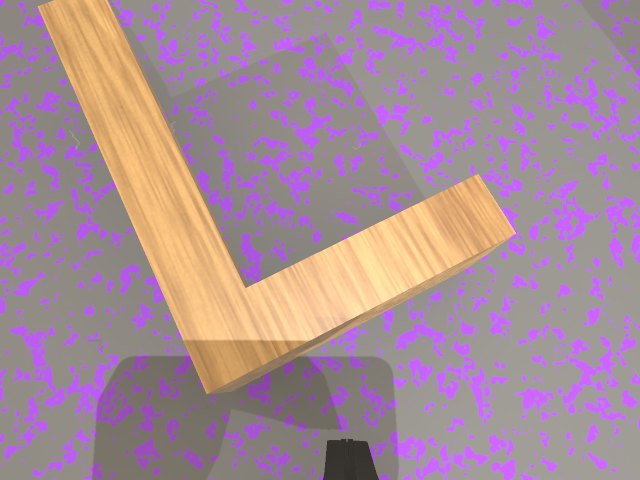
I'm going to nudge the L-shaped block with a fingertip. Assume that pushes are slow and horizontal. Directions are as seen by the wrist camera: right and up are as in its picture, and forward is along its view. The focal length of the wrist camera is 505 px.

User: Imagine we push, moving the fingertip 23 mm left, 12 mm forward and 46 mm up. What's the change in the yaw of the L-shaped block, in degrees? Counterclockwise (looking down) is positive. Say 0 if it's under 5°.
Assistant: 0

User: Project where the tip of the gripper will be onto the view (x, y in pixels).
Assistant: [258, 257]
